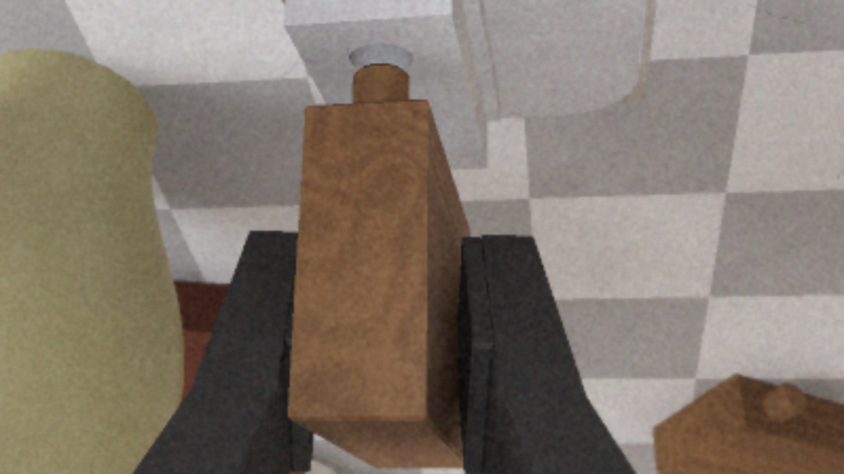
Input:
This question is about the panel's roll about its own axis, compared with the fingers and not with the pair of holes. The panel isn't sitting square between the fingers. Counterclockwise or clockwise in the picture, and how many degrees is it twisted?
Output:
Counterclockwise, 10.0°
